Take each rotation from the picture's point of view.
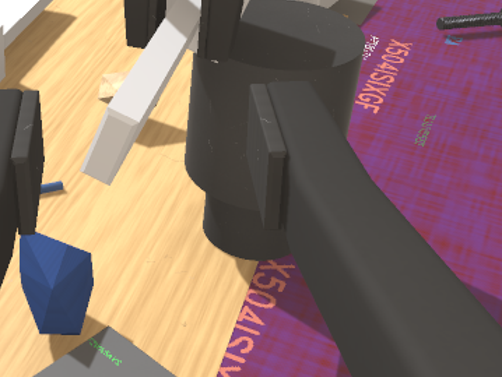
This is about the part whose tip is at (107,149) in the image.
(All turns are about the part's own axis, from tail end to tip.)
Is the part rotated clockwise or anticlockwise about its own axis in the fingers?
clockwise
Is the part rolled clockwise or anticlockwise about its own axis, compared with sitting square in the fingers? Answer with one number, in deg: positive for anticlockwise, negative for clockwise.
-19
